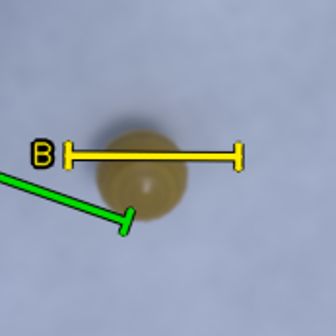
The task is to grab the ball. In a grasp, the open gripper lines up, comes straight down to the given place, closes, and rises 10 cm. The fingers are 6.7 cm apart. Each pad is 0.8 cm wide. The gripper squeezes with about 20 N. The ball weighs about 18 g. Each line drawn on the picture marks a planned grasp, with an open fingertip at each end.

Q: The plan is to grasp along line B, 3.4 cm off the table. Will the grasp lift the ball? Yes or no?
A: No
